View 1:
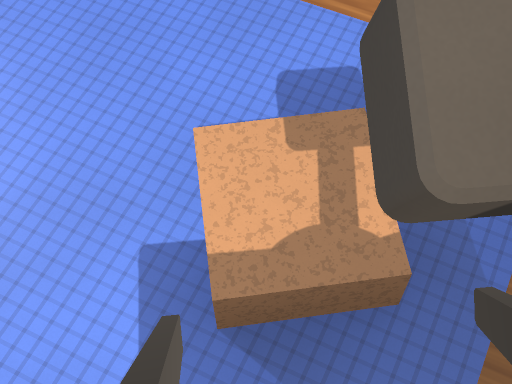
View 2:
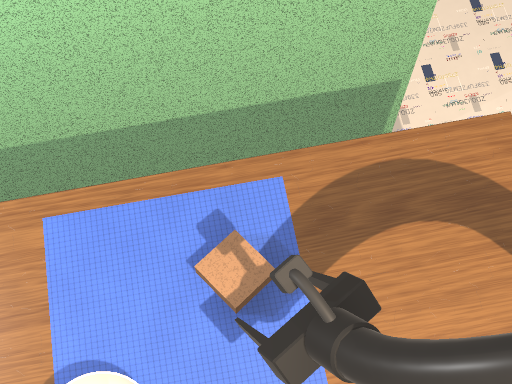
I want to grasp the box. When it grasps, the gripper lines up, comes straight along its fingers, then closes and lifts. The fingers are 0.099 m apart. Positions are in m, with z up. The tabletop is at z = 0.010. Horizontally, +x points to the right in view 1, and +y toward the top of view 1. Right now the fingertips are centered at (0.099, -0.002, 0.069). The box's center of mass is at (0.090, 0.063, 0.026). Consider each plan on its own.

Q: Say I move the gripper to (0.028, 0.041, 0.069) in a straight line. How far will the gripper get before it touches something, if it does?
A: All the way

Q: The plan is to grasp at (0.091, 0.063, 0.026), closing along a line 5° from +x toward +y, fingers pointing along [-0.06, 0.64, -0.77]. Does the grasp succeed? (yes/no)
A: yes

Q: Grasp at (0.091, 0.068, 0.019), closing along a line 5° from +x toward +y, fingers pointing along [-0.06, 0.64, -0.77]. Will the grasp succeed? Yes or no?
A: Yes

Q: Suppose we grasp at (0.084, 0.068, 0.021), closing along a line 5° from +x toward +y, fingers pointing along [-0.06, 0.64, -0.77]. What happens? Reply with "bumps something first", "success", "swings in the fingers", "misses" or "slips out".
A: success

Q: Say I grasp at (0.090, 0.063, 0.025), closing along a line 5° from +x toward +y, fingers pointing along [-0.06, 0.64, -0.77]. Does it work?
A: Yes.
